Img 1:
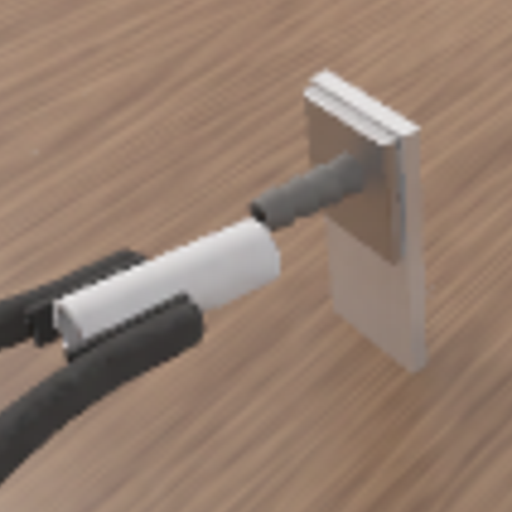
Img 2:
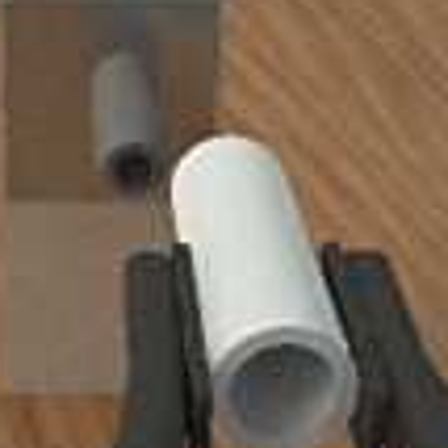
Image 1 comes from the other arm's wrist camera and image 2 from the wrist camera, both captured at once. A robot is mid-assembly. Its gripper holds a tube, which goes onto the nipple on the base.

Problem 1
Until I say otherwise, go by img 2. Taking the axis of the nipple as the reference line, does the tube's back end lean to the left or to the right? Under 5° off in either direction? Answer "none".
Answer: none
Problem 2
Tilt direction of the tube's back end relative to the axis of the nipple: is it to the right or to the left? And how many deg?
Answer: right, 1.2°
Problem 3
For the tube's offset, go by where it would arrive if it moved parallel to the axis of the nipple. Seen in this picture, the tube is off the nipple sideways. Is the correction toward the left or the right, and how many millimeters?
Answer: Toward the left, 10.6 mm
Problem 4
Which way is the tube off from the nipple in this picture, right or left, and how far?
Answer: Right, 10.6 mm
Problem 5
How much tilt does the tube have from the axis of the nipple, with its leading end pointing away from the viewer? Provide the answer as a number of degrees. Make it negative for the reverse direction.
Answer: 3.4
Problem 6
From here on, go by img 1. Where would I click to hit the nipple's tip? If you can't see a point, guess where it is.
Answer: (259, 217)
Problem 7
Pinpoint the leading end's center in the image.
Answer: (262, 249)
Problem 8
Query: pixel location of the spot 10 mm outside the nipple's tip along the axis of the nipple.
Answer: (218, 237)
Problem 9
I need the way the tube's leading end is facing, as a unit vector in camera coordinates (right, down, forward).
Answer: [0.75, -0.40, 0.54]
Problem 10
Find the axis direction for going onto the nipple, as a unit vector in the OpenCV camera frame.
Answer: [0.75, -0.44, 0.49]
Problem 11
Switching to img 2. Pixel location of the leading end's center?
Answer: (228, 188)
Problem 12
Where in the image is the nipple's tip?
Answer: (133, 169)
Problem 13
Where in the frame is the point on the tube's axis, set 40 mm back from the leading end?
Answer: (280, 380)
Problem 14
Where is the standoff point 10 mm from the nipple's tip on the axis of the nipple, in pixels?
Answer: (137, 211)
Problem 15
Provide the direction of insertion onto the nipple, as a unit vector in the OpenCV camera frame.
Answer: [-0.01, -0.39, 0.92]
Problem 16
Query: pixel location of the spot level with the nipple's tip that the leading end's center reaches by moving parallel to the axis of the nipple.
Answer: (222, 162)
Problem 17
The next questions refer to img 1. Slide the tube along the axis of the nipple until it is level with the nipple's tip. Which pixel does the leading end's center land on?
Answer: (288, 236)
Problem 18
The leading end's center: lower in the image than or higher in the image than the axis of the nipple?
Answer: lower
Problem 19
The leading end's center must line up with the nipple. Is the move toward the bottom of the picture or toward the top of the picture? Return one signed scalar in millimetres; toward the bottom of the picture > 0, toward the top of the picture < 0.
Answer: -6.1
